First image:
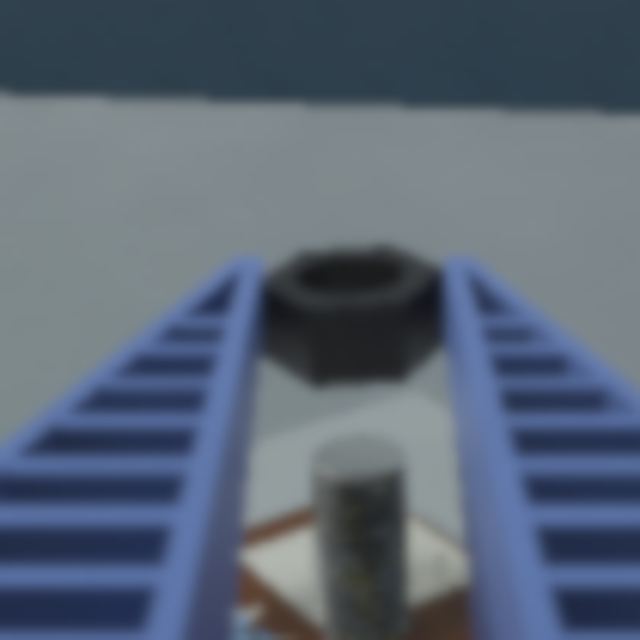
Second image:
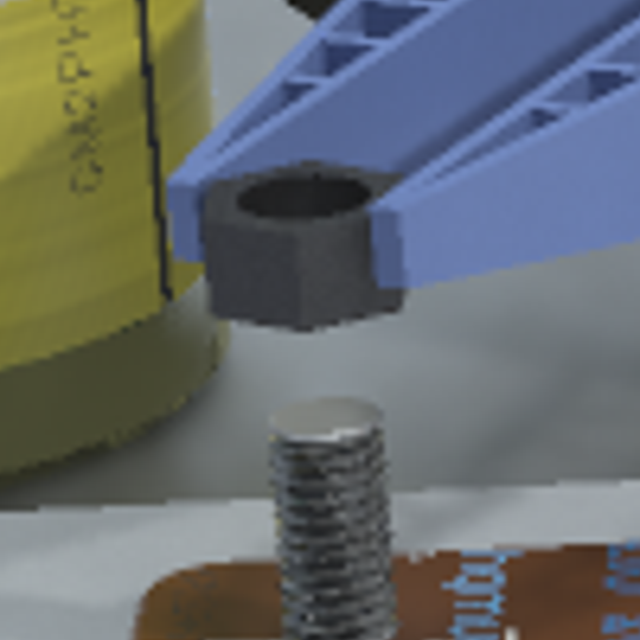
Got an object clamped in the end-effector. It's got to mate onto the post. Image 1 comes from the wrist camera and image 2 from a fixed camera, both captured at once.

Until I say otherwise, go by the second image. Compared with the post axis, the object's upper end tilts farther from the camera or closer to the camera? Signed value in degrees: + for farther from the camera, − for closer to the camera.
-1

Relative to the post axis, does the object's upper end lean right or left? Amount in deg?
right, 1°

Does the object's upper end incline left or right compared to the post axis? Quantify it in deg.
right, 1°

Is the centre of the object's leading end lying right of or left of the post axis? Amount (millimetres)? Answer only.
0 mm
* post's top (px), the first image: (358, 454)
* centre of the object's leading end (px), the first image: (355, 354)
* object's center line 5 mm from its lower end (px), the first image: (351, 295)
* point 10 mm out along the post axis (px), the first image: (354, 340)
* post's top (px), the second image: (324, 415)
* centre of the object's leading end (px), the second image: (309, 295)
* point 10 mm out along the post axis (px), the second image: (313, 272)
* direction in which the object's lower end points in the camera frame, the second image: [0.06, 0.88, 0.47]
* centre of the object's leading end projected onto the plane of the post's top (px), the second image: (319, 418)
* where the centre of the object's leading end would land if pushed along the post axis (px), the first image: (358, 450)
